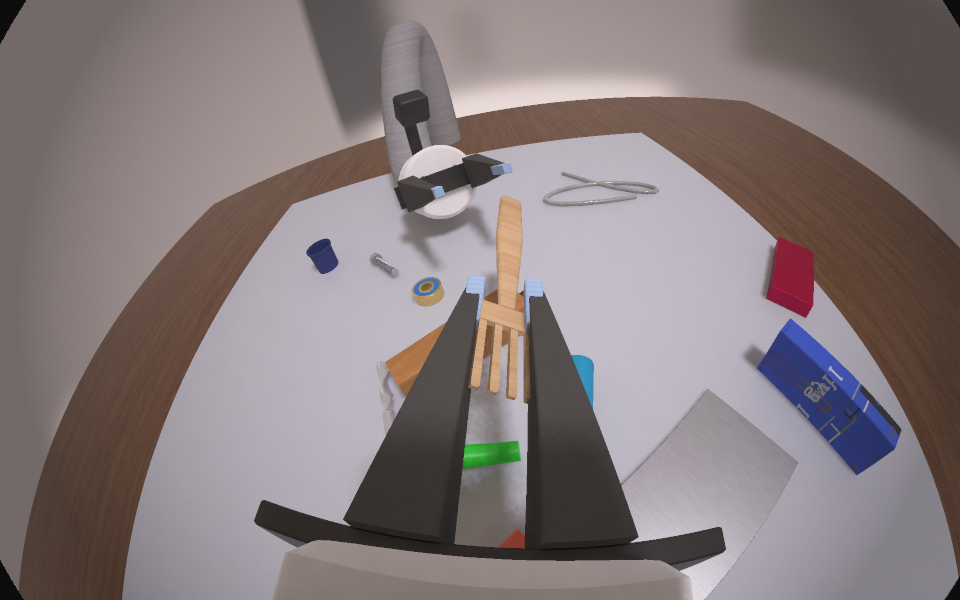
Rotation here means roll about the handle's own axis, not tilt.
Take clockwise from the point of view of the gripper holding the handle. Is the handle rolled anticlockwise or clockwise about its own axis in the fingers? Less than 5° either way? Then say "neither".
Clockwise
